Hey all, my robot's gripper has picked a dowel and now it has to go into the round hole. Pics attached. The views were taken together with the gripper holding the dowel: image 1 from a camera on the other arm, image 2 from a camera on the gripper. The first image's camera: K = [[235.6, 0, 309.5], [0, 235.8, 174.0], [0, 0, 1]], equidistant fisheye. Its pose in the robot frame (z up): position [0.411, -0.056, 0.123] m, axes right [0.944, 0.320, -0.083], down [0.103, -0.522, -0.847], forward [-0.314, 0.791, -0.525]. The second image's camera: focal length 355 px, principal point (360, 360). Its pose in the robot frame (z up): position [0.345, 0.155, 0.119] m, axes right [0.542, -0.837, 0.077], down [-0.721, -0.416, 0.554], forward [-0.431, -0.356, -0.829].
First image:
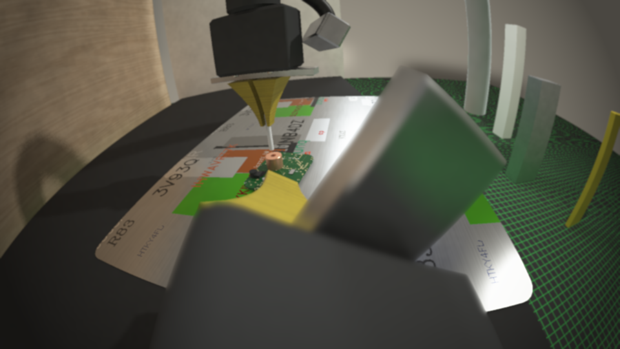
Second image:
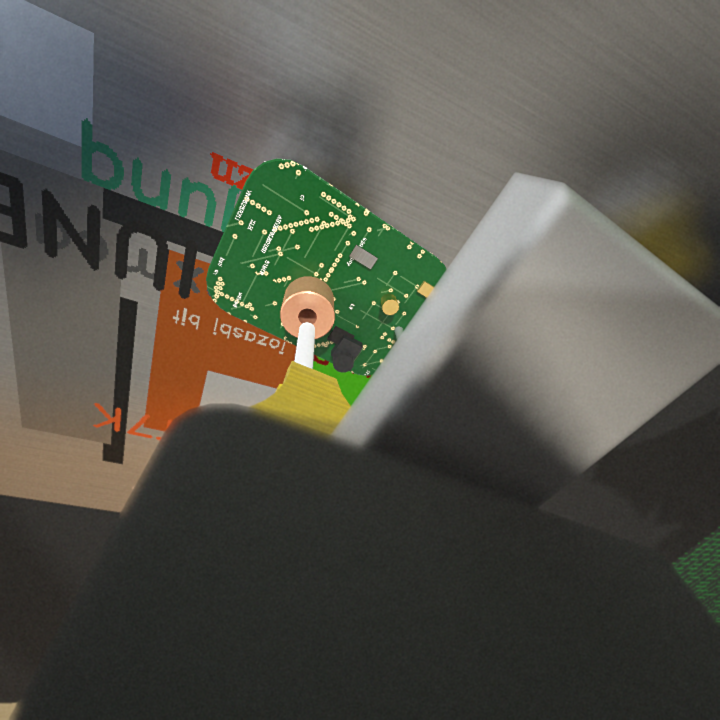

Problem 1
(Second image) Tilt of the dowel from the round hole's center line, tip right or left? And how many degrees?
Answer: 0°
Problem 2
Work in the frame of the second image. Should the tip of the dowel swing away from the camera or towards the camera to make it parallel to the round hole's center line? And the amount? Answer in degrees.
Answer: Towards, 1°
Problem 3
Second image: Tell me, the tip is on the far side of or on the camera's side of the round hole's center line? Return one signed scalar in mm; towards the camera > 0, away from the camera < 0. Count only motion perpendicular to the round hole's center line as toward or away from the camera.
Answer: -0.6
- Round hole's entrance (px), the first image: (273, 155)
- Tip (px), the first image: (271, 149)
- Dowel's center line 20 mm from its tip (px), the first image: (268, 131)
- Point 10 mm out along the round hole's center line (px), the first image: (271, 146)
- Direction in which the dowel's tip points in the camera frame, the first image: [0.07, 0.85, 0.52]
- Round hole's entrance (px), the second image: (307, 317)
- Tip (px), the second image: (307, 329)
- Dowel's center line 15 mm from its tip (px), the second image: (304, 355)
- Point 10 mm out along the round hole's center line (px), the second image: (306, 332)
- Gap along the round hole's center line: 7.2 mm
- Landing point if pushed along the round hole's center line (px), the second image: (308, 318)
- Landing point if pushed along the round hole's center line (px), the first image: (272, 155)
